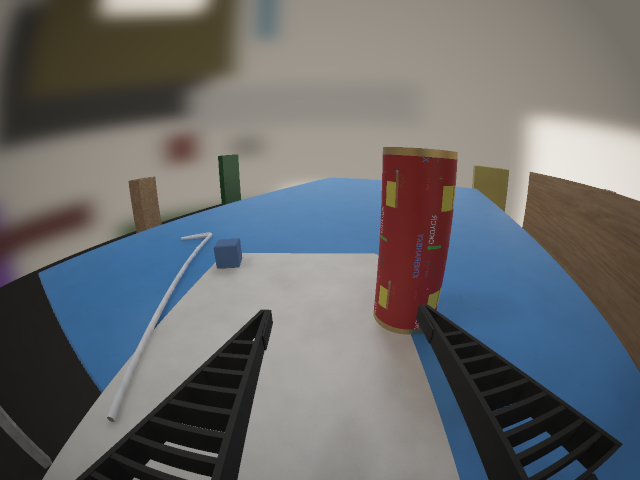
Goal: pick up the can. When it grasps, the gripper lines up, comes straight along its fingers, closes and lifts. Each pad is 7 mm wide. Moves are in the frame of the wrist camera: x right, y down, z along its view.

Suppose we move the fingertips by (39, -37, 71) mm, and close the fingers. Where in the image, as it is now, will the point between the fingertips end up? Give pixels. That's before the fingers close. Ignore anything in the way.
(393, 230)

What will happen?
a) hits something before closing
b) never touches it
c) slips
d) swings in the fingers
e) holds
a

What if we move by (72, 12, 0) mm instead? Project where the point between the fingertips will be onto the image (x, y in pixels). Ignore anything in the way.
(492, 329)

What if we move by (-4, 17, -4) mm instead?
(336, 358)

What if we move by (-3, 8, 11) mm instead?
(337, 324)

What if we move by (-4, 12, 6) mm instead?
(334, 337)
